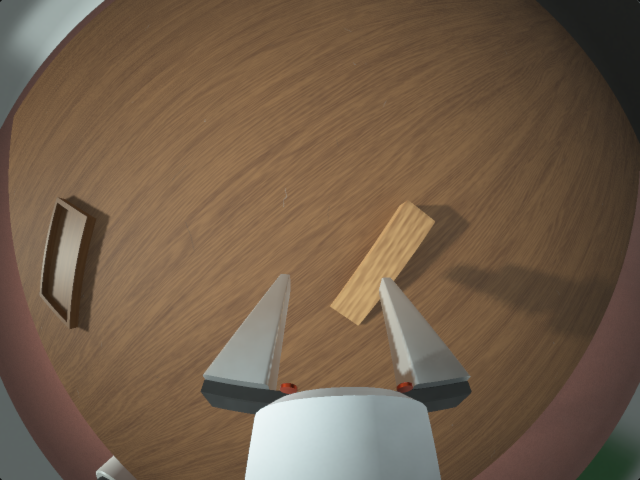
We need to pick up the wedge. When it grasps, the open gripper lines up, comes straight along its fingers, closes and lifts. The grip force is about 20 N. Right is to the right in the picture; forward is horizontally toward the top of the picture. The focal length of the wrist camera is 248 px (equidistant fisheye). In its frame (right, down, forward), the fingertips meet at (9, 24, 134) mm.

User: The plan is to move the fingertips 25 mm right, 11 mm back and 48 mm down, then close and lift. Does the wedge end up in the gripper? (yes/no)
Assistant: no

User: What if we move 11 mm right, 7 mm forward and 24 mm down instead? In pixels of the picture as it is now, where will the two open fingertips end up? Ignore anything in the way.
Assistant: (311, 268) and (387, 270)

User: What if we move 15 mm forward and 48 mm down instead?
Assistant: (297, 256) and (364, 258)
